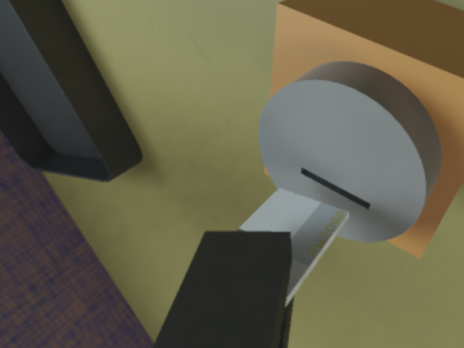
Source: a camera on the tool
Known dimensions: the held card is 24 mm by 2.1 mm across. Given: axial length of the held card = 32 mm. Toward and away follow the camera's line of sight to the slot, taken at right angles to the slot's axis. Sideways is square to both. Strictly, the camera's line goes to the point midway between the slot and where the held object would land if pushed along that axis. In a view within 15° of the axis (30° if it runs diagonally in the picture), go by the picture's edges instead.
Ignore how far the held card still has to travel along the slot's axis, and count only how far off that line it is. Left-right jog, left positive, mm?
-2.2 mm

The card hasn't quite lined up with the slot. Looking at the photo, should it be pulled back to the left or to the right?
It should be pulled back to the right.

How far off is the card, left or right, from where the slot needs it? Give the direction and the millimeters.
2.2 mm left

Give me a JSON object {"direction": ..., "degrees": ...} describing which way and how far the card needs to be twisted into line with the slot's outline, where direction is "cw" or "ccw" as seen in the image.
{"direction": "cw", "degrees": 14}
